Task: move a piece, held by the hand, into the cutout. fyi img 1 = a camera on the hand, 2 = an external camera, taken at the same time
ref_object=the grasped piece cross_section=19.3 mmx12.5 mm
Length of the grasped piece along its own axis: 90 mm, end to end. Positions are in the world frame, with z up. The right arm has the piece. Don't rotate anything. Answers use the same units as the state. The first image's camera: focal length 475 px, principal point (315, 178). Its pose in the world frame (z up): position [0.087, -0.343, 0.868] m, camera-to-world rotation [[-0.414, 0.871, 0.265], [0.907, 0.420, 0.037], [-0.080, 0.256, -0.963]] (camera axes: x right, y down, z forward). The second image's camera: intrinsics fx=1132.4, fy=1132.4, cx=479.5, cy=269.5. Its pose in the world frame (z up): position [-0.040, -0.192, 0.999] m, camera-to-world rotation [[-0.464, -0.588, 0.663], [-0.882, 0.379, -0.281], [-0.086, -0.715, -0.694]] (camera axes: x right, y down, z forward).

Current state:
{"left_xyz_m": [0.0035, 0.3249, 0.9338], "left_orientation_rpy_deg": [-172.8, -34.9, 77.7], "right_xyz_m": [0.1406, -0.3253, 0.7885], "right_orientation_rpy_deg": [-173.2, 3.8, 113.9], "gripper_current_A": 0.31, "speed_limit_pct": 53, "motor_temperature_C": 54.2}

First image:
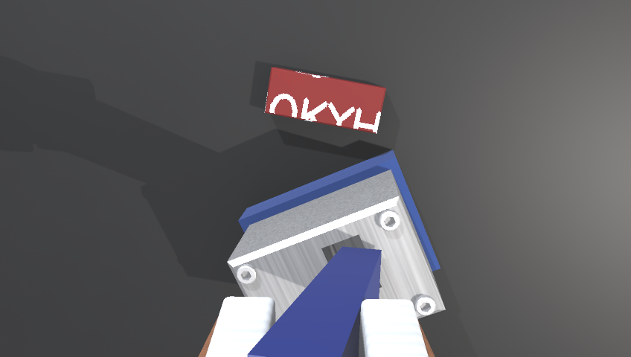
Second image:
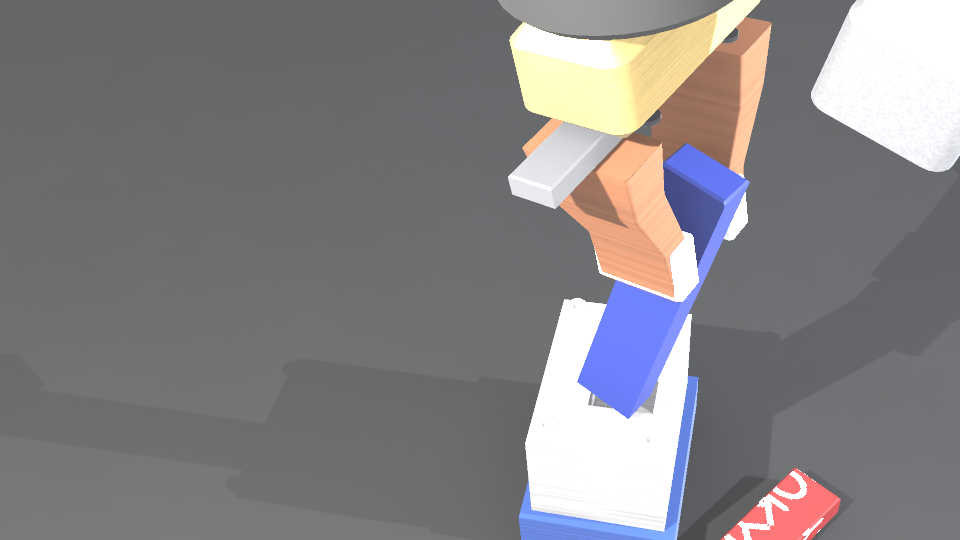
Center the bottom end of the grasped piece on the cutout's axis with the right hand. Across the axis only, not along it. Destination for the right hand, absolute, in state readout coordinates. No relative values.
[0.1400, -0.3287, 0.7885]
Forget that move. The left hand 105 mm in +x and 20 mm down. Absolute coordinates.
[0.1085, 0.3249, 0.9138]
